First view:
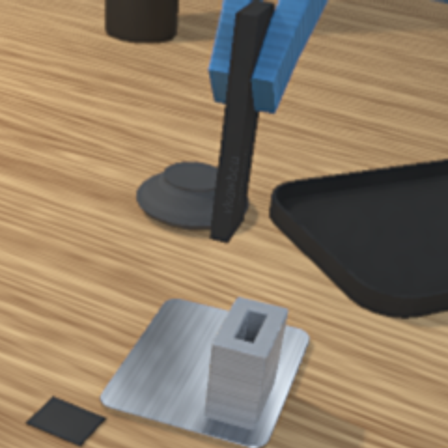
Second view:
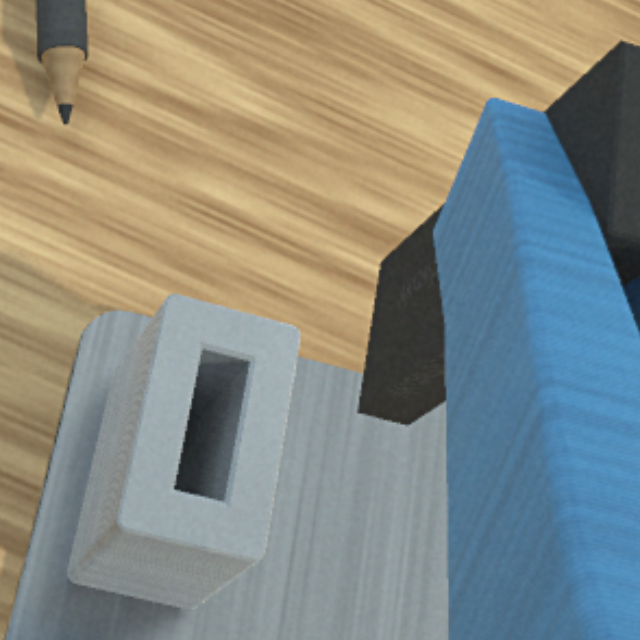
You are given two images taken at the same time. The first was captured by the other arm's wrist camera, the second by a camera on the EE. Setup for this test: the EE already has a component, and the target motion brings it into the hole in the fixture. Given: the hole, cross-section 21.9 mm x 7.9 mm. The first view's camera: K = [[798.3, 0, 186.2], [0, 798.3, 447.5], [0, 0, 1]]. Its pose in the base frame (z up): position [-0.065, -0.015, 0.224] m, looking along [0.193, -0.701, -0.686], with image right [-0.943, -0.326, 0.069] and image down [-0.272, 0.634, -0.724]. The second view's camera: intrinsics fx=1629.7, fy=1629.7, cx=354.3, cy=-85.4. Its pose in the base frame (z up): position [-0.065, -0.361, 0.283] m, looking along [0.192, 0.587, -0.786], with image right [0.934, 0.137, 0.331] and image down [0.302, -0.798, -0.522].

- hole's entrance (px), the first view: x=251, y=325
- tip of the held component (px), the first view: x=226, y=230
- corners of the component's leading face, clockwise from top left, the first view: x=225, y=217, x=243, y=221, x=228, y=244, x=209, y=240
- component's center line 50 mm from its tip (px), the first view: x=245, y=88
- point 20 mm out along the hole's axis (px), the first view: x=258, y=282
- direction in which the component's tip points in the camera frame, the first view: [-0.09, 0.76, 0.65]
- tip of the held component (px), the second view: x=392, y=342
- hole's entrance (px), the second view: x=214, y=422
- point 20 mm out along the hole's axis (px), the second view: x=251, y=383
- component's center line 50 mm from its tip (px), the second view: x=546, y=222
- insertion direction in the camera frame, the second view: [-0.33, 0.52, 0.79]
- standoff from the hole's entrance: 40.0 mm
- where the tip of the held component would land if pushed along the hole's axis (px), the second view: x=302, y=424
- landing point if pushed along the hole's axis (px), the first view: x=216, y=320
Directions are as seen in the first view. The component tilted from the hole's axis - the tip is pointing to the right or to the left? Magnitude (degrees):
left, 1°
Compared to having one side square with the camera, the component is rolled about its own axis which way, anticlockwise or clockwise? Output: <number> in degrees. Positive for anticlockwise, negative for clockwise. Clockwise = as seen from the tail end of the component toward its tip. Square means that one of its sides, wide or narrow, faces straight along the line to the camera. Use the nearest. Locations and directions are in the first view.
-13
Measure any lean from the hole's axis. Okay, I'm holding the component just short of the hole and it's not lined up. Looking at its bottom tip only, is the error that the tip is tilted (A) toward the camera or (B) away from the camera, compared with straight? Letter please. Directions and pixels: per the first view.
A
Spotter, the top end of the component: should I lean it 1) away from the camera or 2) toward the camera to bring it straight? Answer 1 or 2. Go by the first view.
2
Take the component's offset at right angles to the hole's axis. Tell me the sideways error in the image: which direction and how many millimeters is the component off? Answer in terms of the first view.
Left, 14.1 mm
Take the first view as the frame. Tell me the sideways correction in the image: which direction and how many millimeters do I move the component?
Right, 14.1 mm
